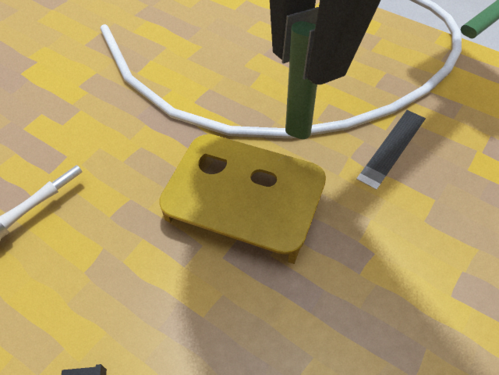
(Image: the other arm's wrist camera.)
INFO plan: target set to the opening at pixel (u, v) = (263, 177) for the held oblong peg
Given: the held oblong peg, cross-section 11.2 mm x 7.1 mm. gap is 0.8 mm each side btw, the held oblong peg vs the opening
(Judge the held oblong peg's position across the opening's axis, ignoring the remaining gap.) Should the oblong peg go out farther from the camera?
No
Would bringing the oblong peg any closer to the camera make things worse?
No
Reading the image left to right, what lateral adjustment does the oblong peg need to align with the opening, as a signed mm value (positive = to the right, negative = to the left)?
-14.2 mm
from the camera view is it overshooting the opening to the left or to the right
to the right
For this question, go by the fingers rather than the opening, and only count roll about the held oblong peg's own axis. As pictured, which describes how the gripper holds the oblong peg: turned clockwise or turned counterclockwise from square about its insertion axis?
It's held turned counterclockwise from square.
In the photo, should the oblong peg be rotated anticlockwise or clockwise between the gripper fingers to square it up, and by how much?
It should be rotated 29.9° clockwise between the fingers.
